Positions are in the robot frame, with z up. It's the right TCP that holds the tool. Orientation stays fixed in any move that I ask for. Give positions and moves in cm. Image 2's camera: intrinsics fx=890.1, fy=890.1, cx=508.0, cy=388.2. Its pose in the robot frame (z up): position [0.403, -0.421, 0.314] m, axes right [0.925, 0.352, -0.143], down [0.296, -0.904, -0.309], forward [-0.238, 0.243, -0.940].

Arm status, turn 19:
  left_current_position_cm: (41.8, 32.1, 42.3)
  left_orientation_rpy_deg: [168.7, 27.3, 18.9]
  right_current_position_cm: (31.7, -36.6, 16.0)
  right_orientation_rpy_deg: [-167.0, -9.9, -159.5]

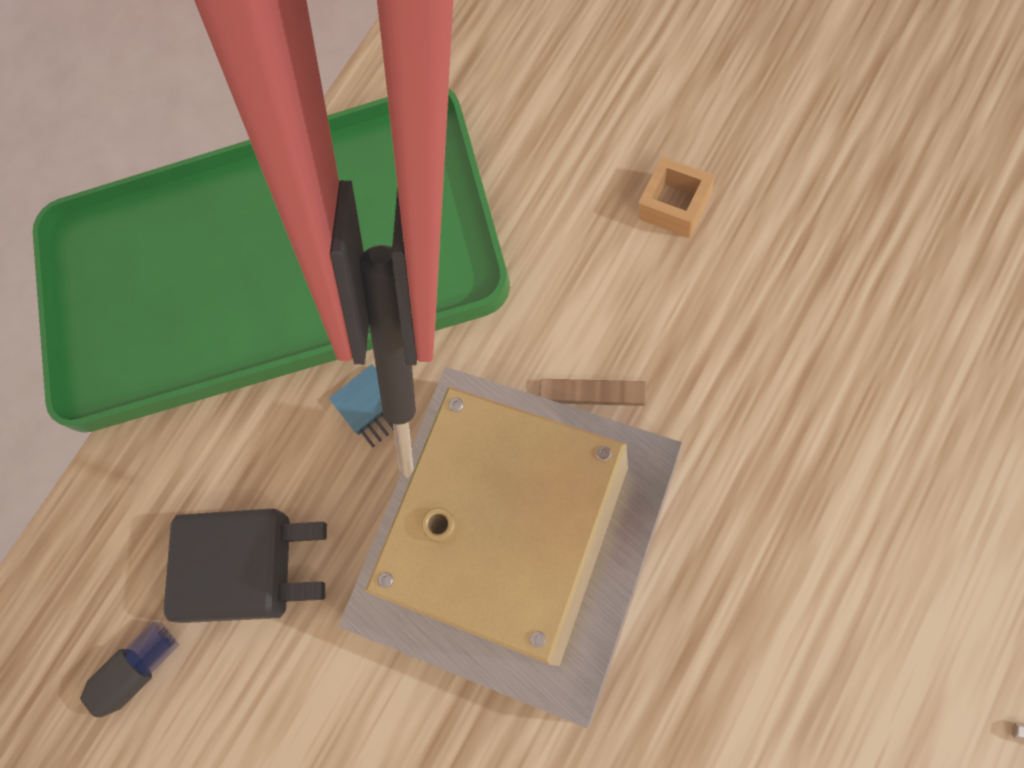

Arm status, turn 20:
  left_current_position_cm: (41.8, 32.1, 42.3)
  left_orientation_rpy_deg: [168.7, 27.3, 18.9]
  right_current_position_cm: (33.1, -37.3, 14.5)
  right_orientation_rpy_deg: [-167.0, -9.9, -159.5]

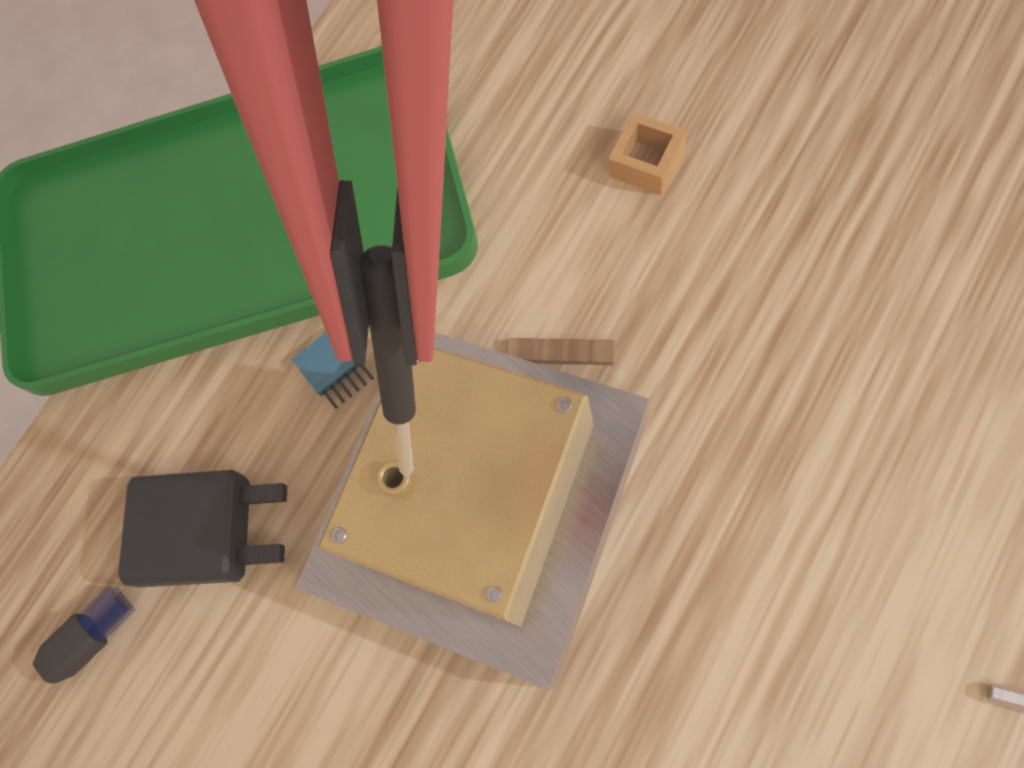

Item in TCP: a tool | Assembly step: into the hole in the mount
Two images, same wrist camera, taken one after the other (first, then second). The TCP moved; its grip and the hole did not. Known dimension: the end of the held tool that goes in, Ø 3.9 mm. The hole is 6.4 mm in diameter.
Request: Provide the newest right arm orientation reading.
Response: [-167.0, -9.9, -159.5]
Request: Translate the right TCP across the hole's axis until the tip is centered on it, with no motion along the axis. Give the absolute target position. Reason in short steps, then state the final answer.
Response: Now at (33.1, -37.3, 14.5)
Move by (-0.7, 0.0, 0.0)
x: 33.1 - 0.7 = 32.4
y: -37.3 + 0.0 = -37.3
z: 14.5 + 0.0 = 14.5
Answer: (32.4, -37.3, 14.5)
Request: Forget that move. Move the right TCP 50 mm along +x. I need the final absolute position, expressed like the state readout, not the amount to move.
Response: (38.1, -37.3, 14.5)
